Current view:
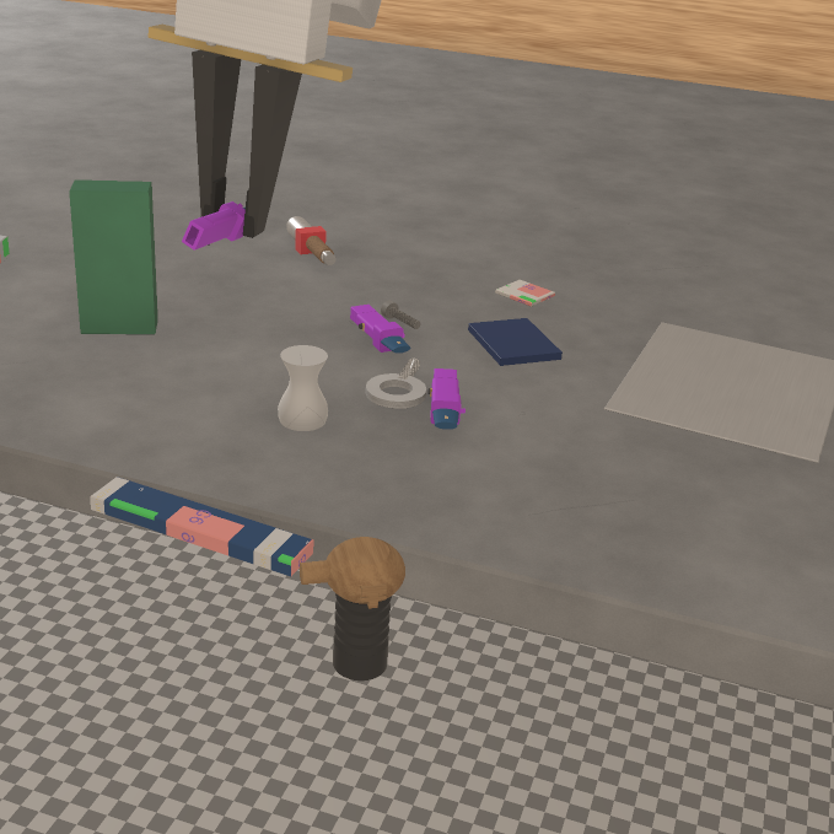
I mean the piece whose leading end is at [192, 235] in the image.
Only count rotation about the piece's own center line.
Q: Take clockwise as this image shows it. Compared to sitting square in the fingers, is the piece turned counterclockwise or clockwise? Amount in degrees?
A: clockwise, 18°
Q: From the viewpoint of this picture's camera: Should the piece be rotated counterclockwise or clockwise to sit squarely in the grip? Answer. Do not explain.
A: counterclockwise
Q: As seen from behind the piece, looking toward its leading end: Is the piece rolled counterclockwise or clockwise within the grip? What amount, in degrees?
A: counterclockwise, 18°
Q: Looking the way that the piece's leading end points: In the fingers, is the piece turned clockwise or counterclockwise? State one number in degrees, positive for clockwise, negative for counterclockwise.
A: -18
